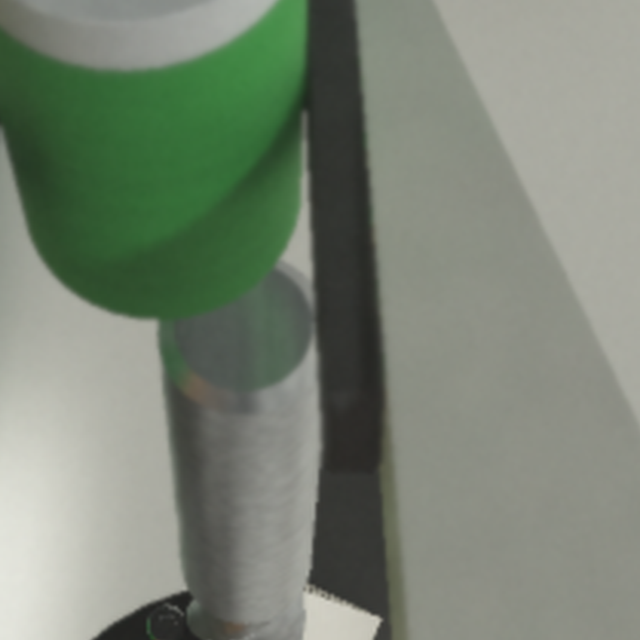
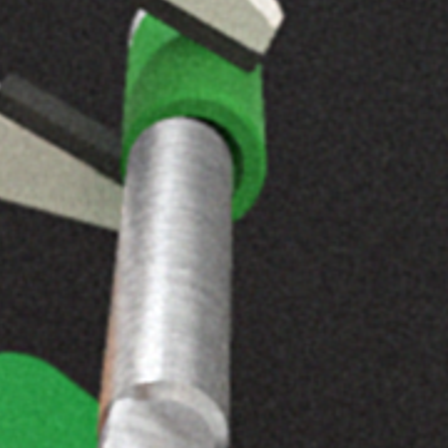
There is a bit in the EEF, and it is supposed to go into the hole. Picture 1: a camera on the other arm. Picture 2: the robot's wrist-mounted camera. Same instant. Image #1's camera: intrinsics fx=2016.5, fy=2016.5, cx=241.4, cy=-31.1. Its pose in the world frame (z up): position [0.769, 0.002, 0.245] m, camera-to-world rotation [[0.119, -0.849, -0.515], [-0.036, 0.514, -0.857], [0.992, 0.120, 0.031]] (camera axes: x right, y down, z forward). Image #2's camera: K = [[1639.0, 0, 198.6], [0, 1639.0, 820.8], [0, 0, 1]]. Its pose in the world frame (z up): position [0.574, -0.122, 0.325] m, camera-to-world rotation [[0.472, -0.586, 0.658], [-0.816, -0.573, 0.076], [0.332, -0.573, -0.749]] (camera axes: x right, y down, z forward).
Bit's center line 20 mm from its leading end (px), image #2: (172, 281)
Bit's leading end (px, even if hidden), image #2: (180, 166)
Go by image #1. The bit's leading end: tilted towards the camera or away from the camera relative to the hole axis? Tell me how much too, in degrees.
1 degree away
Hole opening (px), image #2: (193, 167)
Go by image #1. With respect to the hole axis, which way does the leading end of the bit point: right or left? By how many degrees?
1 degree right
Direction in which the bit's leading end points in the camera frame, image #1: [0.00, -0.53, -0.85]
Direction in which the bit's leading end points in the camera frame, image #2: [0.02, -0.72, 0.69]
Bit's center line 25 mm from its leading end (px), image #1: (244, 480)
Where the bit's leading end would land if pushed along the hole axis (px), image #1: (240, 247)
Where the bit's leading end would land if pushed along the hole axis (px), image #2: (181, 117)
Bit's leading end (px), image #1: (243, 325)
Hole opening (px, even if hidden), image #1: (162, 192)
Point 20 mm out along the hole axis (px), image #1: (180, 342)
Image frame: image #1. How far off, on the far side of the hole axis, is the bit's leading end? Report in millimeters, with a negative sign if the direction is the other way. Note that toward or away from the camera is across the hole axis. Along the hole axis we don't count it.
-3
